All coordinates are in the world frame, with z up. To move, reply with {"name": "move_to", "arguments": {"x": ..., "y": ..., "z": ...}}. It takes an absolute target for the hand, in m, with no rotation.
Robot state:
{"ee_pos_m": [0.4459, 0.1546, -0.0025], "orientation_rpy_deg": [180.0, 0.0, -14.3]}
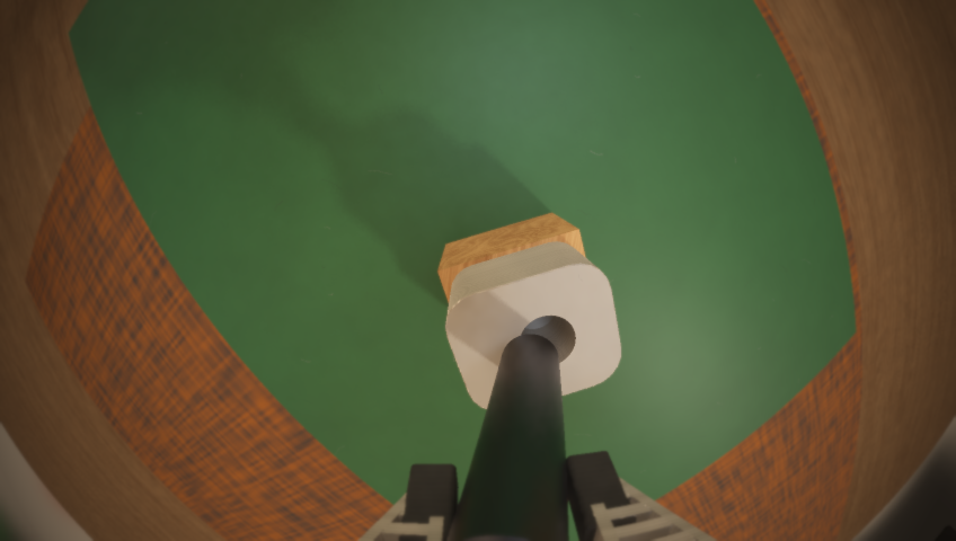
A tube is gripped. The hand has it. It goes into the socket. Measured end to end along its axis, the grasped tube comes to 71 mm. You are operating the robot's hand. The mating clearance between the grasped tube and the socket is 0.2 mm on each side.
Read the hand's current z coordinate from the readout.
-0.0025
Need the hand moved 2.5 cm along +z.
{"name": "move_to", "arguments": {"x": 0.4459, "y": 0.1546, "z": 0.0225}}
